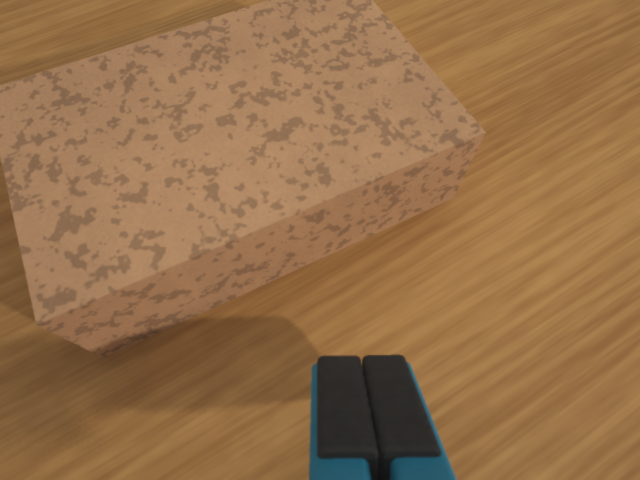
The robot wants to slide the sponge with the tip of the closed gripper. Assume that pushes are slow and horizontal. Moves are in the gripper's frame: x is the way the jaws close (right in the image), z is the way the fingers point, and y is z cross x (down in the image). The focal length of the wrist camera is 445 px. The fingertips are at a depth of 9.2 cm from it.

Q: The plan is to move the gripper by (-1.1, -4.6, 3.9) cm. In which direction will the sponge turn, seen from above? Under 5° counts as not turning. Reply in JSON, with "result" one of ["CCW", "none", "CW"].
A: {"result": "CCW"}

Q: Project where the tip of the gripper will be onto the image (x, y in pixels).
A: (306, 154)

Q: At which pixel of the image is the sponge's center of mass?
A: (238, 148)

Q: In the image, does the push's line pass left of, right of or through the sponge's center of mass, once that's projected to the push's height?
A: Right of it

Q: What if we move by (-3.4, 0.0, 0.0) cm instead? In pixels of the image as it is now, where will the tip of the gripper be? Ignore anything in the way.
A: (198, 389)

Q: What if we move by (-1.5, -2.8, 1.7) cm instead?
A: (290, 236)
